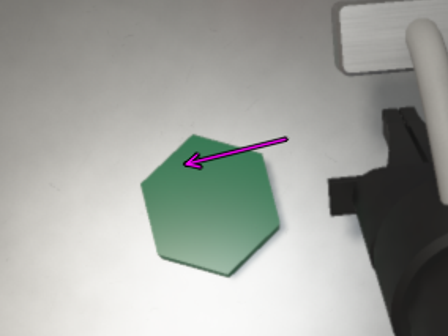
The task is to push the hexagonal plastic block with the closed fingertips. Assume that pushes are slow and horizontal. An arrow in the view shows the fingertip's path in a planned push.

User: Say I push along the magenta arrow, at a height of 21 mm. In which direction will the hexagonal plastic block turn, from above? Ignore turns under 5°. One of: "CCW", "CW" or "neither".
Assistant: CCW
